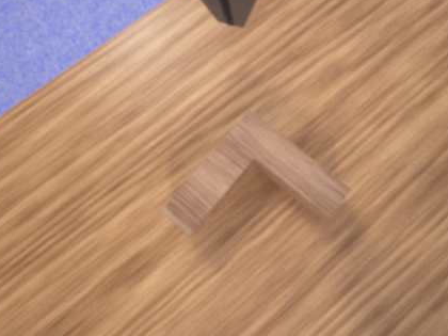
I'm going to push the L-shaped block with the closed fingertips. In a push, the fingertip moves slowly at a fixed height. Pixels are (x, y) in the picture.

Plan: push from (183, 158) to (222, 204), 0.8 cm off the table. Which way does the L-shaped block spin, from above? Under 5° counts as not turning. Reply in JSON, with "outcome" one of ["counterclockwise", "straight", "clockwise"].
{"outcome": "counterclockwise"}
